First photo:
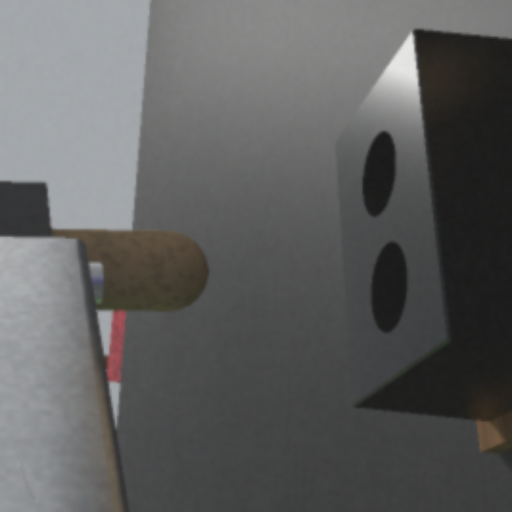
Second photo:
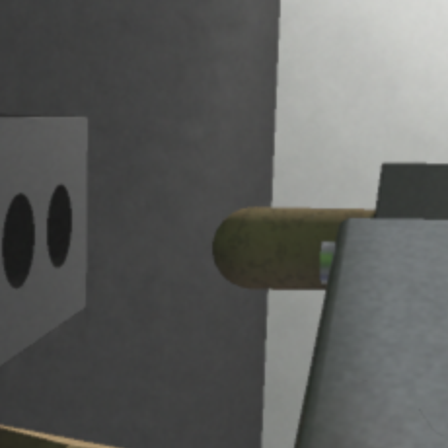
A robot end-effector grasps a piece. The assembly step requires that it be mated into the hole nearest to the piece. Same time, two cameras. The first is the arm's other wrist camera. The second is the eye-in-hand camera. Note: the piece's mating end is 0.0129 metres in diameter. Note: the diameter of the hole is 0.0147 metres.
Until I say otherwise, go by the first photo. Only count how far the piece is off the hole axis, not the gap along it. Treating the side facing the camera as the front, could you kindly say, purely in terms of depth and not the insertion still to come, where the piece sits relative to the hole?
In front of it
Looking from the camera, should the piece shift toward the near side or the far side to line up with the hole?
Far side
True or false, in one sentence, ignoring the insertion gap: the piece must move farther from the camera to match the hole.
True, it must move farther from the camera.
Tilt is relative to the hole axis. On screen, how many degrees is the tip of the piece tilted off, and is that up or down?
5°, up
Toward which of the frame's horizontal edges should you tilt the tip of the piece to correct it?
Toward the bottom edge
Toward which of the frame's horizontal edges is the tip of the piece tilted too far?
Toward the top edge
